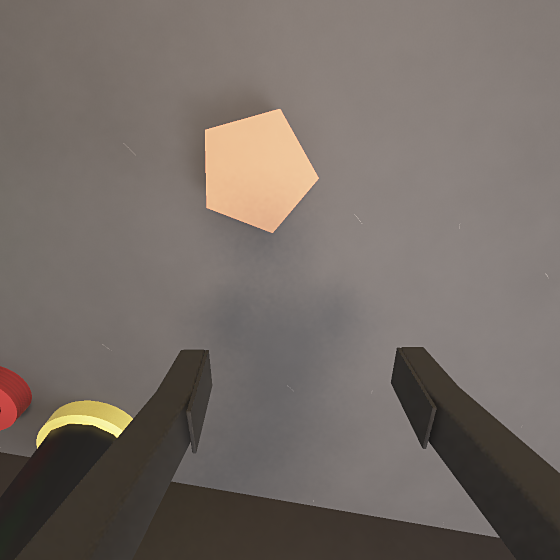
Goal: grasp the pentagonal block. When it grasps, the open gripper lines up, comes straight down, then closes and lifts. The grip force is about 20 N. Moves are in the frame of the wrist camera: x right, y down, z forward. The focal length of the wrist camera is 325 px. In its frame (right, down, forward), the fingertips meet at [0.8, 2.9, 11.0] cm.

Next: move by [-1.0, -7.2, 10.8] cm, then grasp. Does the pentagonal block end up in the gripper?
No.
